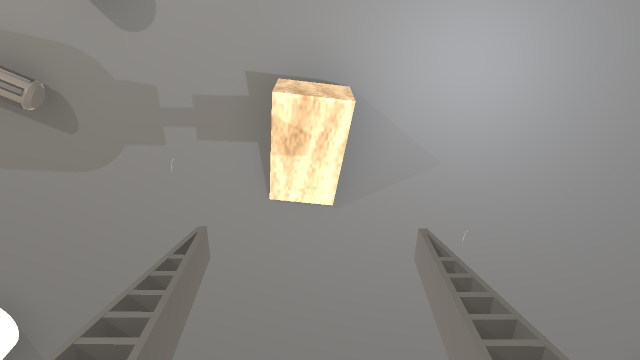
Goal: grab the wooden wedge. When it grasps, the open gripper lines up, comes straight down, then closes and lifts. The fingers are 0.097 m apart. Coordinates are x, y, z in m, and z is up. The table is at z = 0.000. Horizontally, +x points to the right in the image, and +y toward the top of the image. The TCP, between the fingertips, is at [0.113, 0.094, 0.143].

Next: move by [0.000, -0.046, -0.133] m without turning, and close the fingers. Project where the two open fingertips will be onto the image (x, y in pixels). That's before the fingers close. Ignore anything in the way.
[254, 198] and [372, 200]

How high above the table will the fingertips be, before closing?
0.009 m

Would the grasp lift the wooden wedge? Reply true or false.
false

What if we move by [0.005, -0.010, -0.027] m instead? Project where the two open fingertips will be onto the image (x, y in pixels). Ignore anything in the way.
[233, 229] and [412, 231]

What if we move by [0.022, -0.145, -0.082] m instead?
[282, 337] and [401, 337]

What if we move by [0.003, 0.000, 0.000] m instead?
[215, 242] and [422, 244]

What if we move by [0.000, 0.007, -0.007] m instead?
[210, 221] and [414, 223]

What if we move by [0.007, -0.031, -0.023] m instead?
[237, 266] and [412, 267]

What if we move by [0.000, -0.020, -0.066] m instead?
[237, 210] and [389, 212]

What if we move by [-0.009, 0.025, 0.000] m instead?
[181, 195] and [401, 197]
